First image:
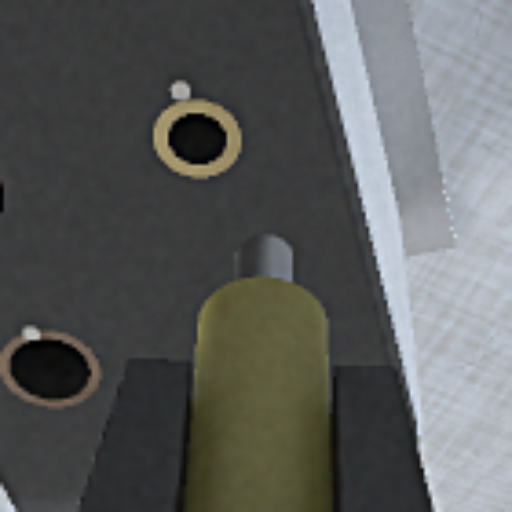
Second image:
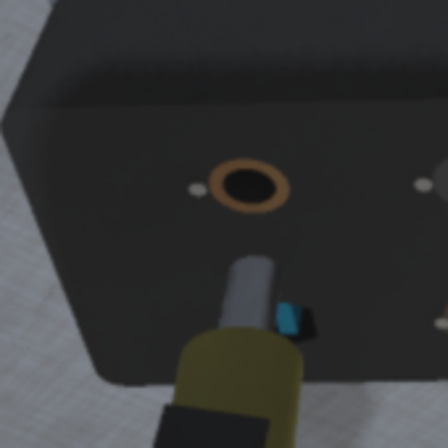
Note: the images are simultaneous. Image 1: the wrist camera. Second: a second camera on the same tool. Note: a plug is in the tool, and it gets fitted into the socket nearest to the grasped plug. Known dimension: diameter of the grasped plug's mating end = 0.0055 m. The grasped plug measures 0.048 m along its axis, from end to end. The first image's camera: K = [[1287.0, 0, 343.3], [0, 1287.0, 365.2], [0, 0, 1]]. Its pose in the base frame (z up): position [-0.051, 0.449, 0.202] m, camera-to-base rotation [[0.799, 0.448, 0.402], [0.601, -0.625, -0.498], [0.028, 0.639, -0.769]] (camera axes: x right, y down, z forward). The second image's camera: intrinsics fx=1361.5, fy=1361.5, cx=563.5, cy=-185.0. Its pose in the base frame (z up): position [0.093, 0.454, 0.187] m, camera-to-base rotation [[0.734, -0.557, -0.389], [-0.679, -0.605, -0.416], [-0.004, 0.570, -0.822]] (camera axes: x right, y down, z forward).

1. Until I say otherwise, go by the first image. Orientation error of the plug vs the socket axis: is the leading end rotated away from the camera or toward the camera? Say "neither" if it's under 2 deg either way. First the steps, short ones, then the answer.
Leading end at (264, 252)
30 mm back along its center line: (259, 481)
If it were straight, that would be at (257, 466)
The difference has a component of 15.7 px away from the camera
At about 8.92 px/mm, that's 15.7 / 8.92 = 1.8 mm
Its rear end leans asin(1.8 / 30) = 3° that way, so its leading end points toward the camera
Final answer: toward

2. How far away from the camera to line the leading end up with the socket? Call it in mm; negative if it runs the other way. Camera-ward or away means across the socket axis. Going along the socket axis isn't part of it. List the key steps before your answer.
The first image: leading end at (264, 252), socket at (197, 139)
The second image: leading end at (256, 266), socket at (249, 186)
Let g be the gap along the axis, d the offset away from the first image's camera, and s the offset to the right in the first image
s ≈ 7.6 mm
In the first image it looks 9.9 mm out along the axis: 0.5 g + 0.86 d - 0.05 s = 9.9
In the second image it looks 7.7 mm out along the axis: 0.78 g + 0.01 d - 0.63 s = 7.7
Solving: g = 16.0 mm, d = 2.7 mm
Final answer: -2.7

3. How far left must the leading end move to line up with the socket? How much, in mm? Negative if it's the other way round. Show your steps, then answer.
Leading end at (264, 252), socket at (197, 139)
Gap along the axis ≈ 16.0 mm
Pushed straight in, it lands at (267, 167)
Its miss has a component of 72.1 px right
Scale that way ≈ 9.44 px/mm
Offset = 72.1 / 9.44 = 7.6 mm
Final answer: +7.6

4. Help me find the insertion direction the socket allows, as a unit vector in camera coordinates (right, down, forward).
[-0.03, -0.64, 0.77]

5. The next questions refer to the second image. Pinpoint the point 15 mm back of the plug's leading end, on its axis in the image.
(236, 401)

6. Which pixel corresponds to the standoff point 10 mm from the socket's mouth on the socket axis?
(231, 258)

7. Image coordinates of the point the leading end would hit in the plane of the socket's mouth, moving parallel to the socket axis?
(283, 147)

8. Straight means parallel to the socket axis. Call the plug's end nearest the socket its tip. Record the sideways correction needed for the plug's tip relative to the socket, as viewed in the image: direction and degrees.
Right, 3°
